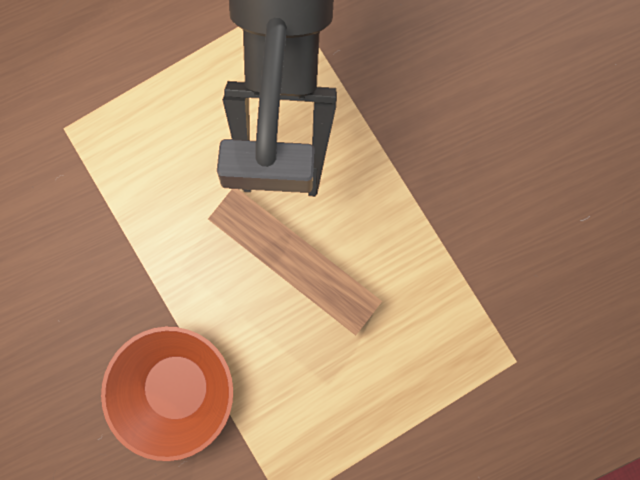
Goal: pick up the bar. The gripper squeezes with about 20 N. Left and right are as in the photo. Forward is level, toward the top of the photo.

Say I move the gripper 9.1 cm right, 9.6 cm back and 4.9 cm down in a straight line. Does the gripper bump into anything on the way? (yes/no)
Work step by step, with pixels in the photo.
Path of the gripper's tip: (280, 191) to (379, 300)
Height above the table: 5.4 cm to 0.4 cm
After 6.7 cm, a finger hits the bar at (295, 238).
Answer: yes
